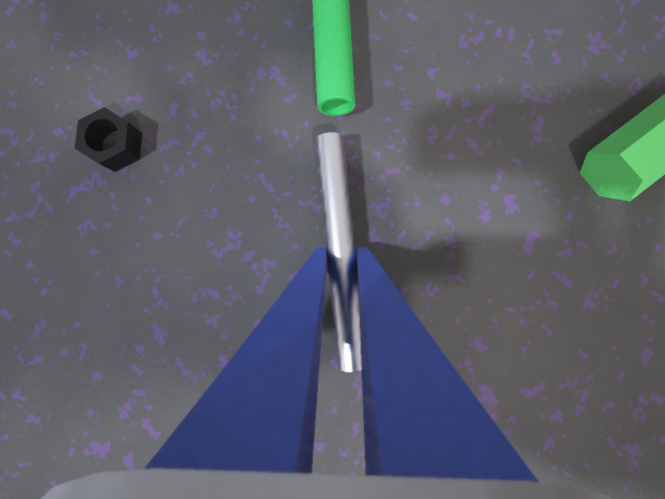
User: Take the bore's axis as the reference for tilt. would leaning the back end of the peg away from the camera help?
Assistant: no
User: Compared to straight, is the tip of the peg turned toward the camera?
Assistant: Yes
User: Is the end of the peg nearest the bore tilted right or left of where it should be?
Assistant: left
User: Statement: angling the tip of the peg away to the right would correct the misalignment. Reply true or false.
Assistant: true
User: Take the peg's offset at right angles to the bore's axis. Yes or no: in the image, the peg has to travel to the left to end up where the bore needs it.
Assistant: No
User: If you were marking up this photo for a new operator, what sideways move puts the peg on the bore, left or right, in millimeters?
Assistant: Right, 3.3 mm
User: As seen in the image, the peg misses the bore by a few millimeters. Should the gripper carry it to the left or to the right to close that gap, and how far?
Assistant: To the right, 3.3 mm
